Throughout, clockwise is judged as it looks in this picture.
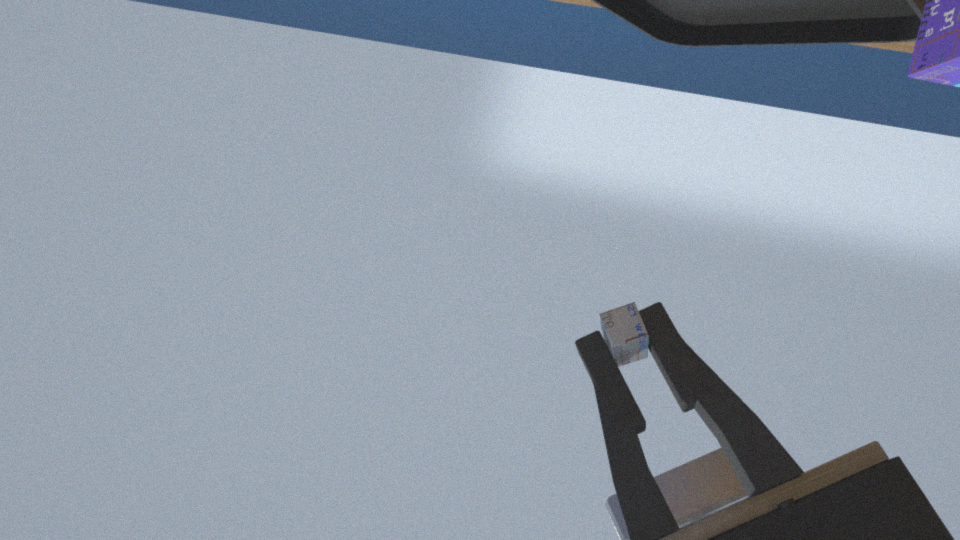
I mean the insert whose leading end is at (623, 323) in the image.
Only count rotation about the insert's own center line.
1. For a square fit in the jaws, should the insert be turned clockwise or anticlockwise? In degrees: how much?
Anticlockwise, 6.4°

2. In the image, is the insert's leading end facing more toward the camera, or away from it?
Toward

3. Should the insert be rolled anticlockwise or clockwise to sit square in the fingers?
Anticlockwise
